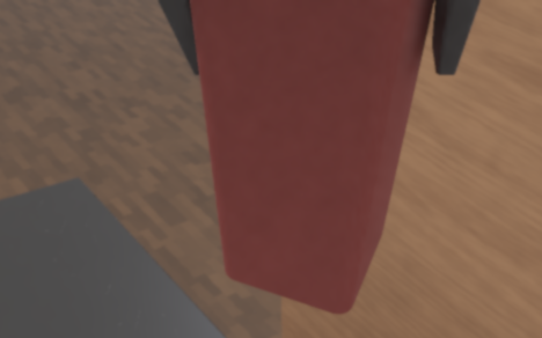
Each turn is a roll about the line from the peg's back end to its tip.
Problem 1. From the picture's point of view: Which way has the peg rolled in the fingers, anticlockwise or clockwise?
Clockwise
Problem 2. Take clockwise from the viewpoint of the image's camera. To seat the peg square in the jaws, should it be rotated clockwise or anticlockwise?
Anticlockwise
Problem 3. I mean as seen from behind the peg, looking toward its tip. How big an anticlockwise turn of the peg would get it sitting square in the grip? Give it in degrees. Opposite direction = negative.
18
